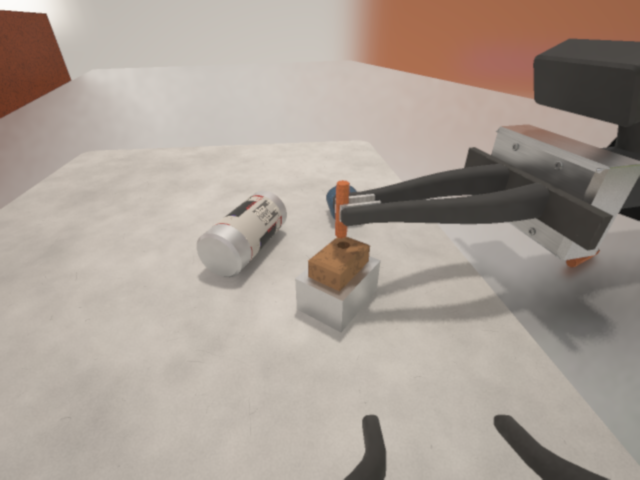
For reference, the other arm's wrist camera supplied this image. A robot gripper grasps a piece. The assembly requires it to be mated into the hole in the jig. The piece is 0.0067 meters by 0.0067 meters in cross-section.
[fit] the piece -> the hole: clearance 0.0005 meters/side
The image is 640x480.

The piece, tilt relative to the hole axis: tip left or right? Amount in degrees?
0°
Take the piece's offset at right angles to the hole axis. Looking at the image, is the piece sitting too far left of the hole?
Yes
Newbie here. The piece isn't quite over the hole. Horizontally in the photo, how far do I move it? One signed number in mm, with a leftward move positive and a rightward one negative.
-2 mm
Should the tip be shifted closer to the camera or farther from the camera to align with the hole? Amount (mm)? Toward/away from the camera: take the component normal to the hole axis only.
0 mm
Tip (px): (340, 235)
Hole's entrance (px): (343, 245)
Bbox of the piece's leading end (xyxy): [335, 232, 346, 238]
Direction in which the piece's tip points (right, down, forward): [0.00, 0.84, 0.55]
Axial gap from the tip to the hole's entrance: 7 mm
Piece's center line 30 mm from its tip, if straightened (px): (342, 188)
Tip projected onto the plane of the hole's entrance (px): (340, 244)
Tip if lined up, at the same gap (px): (344, 235)
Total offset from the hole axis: 2 mm
